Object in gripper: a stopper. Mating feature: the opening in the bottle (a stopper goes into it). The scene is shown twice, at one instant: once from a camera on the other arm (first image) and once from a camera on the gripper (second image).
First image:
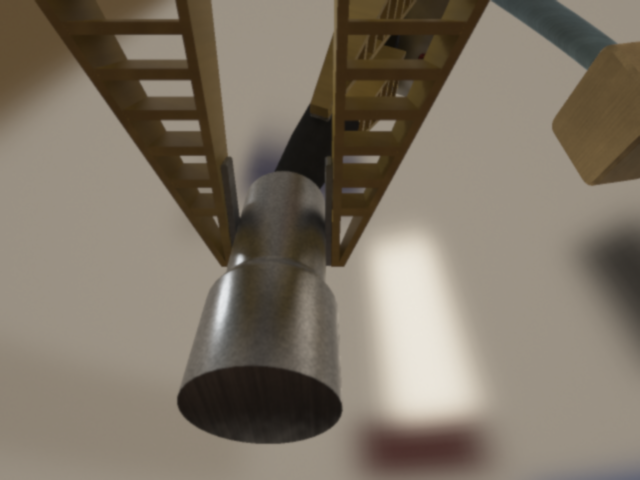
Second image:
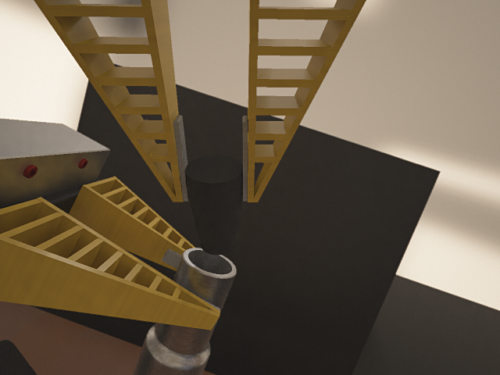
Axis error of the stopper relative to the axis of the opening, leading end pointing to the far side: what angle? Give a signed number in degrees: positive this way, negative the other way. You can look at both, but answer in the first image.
24
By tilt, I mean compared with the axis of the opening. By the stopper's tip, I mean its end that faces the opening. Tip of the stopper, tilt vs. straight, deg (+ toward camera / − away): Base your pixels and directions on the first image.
-24°
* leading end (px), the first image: [292, 187]
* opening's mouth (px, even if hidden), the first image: [285, 205]
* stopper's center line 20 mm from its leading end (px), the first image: [317, 146]
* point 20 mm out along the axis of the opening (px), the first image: [289, 172]
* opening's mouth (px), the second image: [210, 261]
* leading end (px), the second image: [218, 241]
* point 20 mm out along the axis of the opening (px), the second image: [226, 219]
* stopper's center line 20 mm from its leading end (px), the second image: [216, 203]
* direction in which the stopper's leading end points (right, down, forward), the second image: [-0.01, 0.84, 0.54]
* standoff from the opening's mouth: 10.3 mm
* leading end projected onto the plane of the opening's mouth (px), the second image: [210, 263]
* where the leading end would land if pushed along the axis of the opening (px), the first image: [291, 205]
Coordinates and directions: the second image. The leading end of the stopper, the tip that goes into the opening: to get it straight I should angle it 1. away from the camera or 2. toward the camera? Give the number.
2
